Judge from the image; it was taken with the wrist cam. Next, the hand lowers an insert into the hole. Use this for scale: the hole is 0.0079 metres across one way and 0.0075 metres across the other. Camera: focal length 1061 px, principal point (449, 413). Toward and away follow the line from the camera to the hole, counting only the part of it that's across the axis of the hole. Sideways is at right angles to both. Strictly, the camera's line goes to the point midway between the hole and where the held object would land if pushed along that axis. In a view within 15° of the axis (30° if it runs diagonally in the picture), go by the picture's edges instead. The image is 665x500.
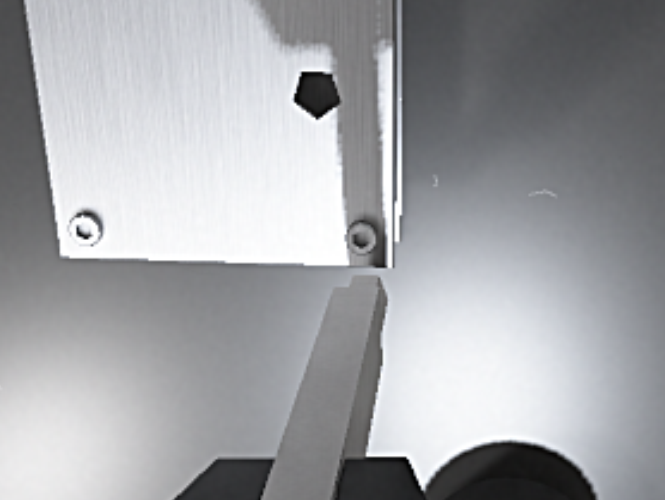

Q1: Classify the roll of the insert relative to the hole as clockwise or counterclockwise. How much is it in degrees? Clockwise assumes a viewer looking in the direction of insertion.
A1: Counterclockwise, 3°

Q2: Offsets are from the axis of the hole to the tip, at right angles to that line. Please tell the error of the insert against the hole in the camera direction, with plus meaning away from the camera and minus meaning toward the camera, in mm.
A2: +26 mm

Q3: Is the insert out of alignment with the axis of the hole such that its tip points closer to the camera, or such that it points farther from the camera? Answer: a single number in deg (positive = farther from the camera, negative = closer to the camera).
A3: 1

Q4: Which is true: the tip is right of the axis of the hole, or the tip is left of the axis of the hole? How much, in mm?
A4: Right, 20 mm

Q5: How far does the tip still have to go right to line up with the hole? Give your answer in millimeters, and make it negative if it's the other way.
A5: -20

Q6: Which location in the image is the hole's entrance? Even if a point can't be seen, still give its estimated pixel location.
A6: (316, 93)

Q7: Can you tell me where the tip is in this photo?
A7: (366, 292)

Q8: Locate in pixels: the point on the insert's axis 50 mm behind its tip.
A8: (334, 422)

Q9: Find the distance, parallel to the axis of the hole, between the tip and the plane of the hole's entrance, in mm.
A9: Hard to tell when looking along the axis: about 0 to 17 mm. A side view would settle it.

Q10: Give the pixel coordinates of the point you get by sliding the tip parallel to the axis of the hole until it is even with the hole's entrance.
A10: (369, 282)

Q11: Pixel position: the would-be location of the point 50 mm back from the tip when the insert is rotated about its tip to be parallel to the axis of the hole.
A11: (331, 426)
